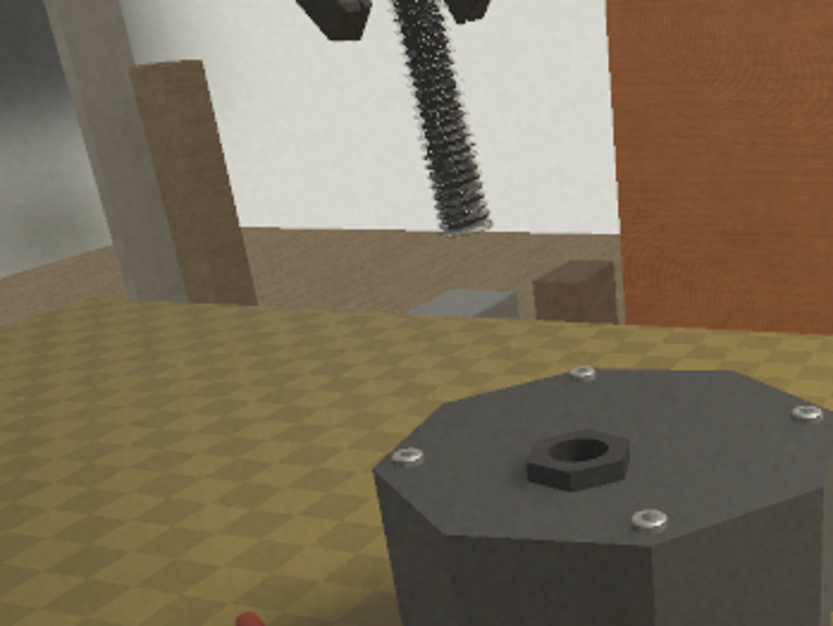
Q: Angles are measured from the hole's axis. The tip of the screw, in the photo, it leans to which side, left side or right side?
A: right

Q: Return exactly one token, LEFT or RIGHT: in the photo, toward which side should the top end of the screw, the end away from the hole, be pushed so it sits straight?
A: RIGHT

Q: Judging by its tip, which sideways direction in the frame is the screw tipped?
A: Right

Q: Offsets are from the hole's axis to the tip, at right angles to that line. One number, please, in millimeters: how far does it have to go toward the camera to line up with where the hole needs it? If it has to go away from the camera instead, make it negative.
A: +26.3 mm

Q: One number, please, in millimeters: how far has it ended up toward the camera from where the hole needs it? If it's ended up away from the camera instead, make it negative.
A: -26.3 mm

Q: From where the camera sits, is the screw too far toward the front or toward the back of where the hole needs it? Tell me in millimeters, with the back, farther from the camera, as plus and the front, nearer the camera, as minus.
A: +26.3 mm

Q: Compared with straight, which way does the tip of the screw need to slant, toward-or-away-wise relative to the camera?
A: Away from the camera

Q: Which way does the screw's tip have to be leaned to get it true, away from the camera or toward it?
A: Away

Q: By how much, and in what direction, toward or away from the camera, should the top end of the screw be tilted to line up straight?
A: 3° toward the camera

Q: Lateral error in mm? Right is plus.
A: -17.9 mm

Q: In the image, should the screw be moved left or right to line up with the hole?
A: Right

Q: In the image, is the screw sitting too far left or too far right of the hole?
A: Left
